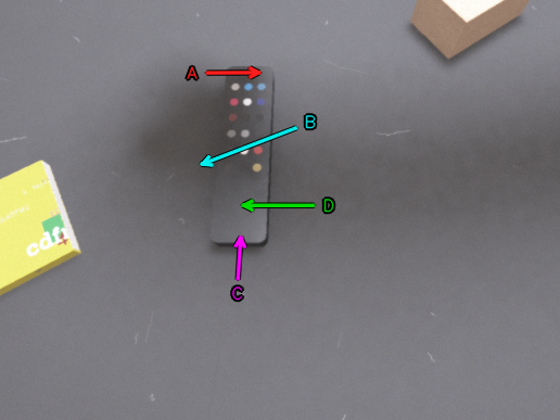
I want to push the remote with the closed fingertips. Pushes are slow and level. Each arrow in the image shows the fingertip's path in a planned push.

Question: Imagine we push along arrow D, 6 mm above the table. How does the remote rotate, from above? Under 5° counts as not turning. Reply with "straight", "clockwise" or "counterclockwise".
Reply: clockwise

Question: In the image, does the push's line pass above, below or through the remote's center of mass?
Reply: Below it

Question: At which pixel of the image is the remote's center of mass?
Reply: (245, 150)

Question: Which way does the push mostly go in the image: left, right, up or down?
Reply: left

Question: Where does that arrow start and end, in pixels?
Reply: From (313, 205) to (243, 205)
